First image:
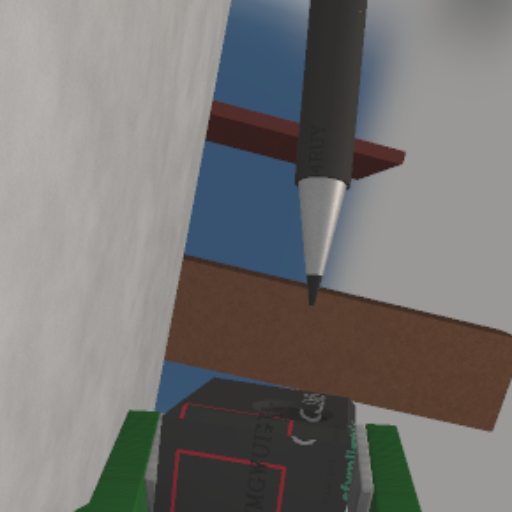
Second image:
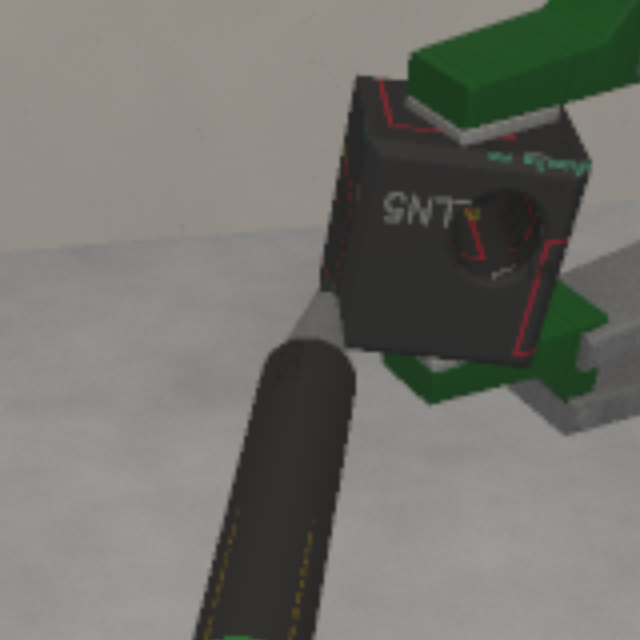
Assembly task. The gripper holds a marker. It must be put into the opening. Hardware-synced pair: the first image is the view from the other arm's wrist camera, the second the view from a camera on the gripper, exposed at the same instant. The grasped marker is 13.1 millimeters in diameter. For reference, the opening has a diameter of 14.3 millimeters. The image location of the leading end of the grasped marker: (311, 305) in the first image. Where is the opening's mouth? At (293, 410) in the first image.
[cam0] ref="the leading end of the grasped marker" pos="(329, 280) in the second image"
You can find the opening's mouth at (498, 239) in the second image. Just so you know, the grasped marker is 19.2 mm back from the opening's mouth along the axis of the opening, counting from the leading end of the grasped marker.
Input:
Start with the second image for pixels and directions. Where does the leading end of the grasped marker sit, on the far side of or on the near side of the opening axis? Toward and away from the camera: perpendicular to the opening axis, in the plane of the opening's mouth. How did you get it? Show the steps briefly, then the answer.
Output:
The second image: leading end at (329, 280), opening at (498, 239)
The first image: leading end at (311, 305), opening at (293, 410)
Let g be the gap along the axis, d the offset away from the second image's camera, and s the offset to the right in the second image
s ≈ -26.1 mm
In the second image it looks -4.3 mm out along the axis: 0.44 g + 0.89 d + 0.11 s = -4.3
In the first image it looks 25.1 mm out along the axis: 0.97 g - 0.08 d - 0.21 s = 25.1
Solving: g = 19.3 mm, d = -11.2 mm
Answer: near side
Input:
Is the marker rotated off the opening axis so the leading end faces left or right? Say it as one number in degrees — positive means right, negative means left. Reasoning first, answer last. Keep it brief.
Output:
Leading end at (329, 280)
50 mm back along its center line: (288, 475)
If it were straight, that would be at (354, 463)
The difference has a component of 67.2 px left
At about 8.07 px/mm, that's 67.2 / 8.07 = 8.3 mm
Its rear end leans asin(8.3 / 50) = 10° that way, so its leading end points right
Answer: 10
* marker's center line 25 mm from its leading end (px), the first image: (321, 197)
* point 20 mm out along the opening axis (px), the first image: (307, 308)
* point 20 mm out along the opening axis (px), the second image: (518, 296)
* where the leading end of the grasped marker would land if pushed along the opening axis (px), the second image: (322, 225)
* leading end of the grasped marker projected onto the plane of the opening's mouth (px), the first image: (300, 384)
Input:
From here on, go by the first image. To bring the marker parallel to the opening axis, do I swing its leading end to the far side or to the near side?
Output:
far side
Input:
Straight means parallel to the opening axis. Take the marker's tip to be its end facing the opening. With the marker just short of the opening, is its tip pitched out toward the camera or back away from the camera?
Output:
Out toward the camera
